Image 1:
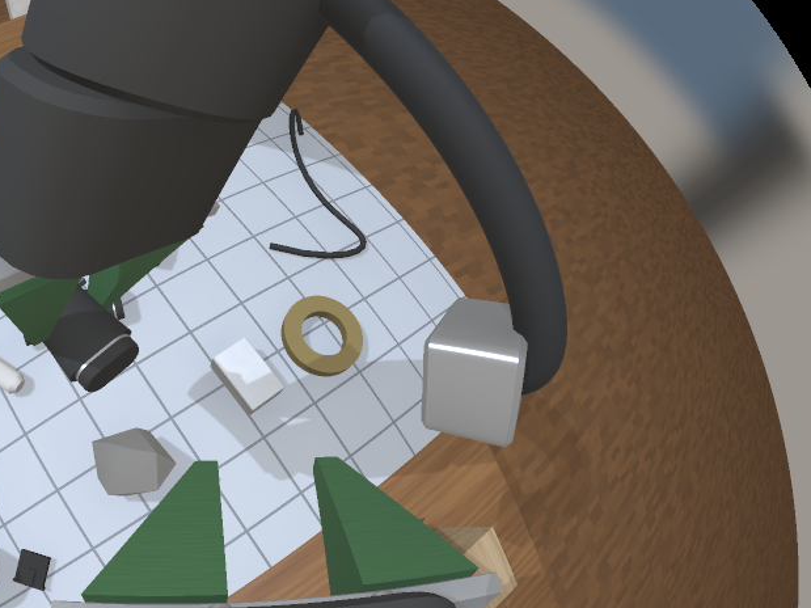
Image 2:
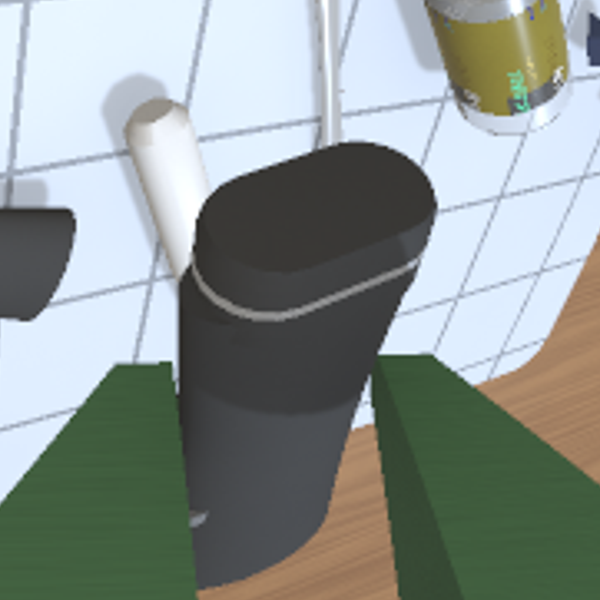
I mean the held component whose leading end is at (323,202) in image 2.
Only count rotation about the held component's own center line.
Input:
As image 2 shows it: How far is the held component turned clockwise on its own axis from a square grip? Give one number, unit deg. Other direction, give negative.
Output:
-25.2

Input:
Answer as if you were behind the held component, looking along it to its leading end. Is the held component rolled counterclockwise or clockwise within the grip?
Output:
clockwise

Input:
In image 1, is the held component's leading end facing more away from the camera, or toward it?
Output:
toward
